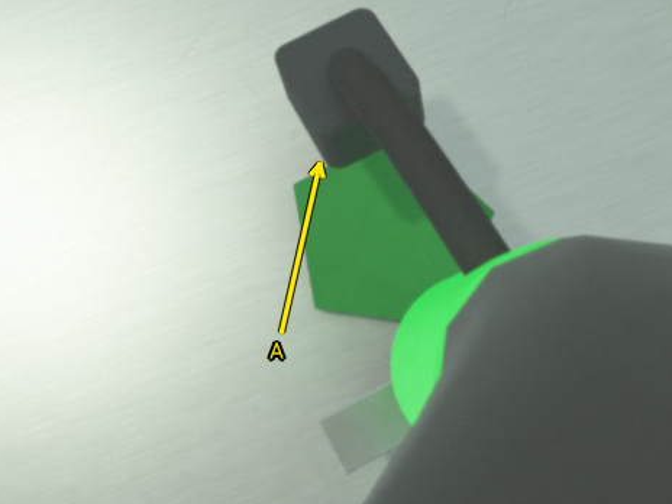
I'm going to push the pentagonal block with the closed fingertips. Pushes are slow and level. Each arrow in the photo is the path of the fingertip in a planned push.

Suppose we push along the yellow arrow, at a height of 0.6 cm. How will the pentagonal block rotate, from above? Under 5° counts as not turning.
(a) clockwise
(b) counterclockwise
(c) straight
a
